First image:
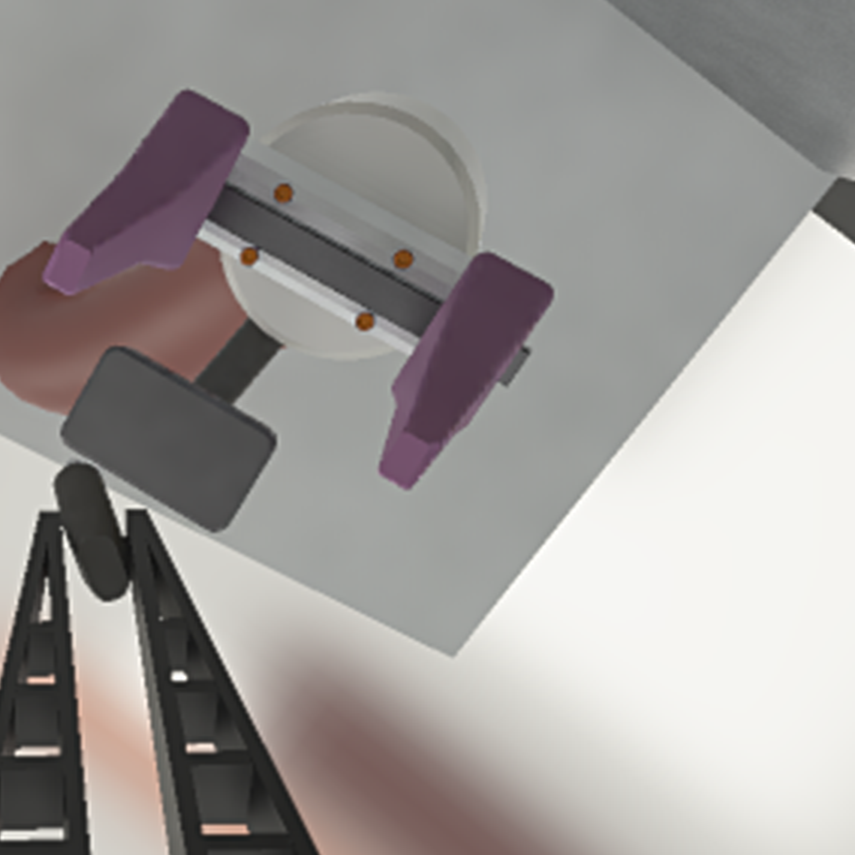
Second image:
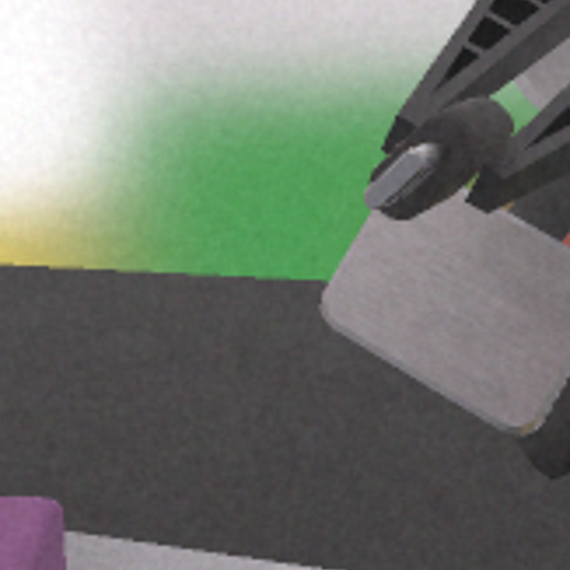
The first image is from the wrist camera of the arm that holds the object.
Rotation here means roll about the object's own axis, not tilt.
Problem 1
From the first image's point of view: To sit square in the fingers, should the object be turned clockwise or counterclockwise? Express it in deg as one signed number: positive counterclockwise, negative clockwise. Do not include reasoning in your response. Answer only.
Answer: -18.7
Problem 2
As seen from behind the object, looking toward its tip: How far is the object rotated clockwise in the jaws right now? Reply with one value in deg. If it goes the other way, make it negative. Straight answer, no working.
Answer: -18.7
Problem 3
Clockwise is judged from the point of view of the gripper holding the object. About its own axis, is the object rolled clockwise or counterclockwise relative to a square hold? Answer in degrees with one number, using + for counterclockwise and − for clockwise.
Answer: 18.7
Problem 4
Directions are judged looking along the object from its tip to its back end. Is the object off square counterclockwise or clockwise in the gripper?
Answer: Clockwise
